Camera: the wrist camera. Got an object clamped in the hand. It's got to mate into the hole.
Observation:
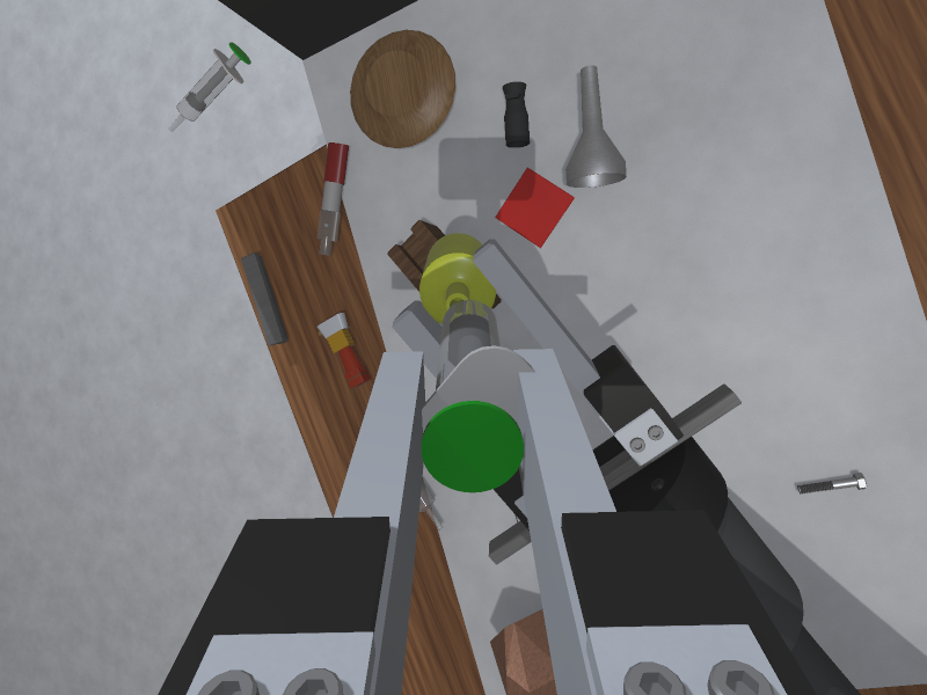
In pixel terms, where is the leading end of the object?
(469, 305)
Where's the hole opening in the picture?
(457, 305)
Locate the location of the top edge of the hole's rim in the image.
(457, 297)
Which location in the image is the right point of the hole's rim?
(465, 305)
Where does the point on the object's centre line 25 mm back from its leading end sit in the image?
(469, 329)
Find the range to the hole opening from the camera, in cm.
20.9 cm
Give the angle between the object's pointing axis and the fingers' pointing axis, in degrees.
1°
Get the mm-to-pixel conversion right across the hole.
2.8
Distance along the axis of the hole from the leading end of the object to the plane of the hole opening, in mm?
Can't tell exactly when looking along the axis: roughly 0 to 7 mm. A look from the side would help.
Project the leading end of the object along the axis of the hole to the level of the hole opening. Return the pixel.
(468, 302)
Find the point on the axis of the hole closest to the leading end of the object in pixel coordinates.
(457, 307)
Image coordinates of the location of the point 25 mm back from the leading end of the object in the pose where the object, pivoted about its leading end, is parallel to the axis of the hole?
(470, 325)
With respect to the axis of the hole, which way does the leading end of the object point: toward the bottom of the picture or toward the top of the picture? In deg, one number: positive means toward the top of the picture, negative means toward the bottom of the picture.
3
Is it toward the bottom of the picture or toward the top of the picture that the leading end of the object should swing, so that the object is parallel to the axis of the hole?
Down
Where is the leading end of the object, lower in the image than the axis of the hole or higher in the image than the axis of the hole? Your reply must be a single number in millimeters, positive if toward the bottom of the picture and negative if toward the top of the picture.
-1.0
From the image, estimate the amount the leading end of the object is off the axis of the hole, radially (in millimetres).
4.2 mm
